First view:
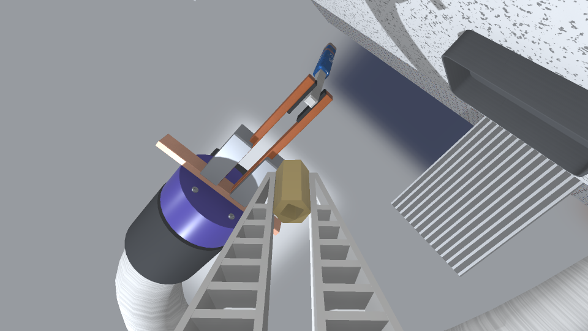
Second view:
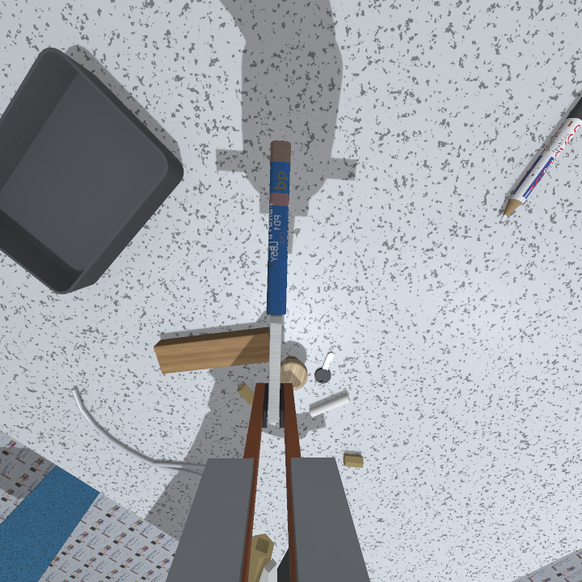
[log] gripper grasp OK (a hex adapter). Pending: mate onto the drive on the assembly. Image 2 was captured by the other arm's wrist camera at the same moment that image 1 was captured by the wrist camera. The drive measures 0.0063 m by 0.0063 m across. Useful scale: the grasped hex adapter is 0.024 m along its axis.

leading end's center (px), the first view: (292,170)
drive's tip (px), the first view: (310,102)
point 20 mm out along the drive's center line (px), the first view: (306,114)
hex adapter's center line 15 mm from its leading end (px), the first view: (292,195)
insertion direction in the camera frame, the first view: [0.18, -0.54, 0.82]
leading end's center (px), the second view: (262,545)
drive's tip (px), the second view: (273,421)
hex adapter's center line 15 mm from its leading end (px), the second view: (256,569)
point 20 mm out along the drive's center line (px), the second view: (272,455)
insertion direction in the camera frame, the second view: [0.03, -1.00, -0.02]
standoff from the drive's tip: 6.91 cm
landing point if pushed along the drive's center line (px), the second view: (265,423)
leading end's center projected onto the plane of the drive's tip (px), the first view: (312,109)
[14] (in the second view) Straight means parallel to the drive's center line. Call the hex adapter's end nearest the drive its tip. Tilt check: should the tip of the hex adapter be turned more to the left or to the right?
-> left
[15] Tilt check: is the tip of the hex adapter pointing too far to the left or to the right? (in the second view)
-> right
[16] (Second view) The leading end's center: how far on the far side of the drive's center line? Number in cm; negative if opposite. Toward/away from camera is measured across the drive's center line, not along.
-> -0.25
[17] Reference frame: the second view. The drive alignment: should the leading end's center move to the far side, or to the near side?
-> far side
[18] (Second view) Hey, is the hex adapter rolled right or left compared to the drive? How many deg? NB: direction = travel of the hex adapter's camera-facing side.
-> 12° left
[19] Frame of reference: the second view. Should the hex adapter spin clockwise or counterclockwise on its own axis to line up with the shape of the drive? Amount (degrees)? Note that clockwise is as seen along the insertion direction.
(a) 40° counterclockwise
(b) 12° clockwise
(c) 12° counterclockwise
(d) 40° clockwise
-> b
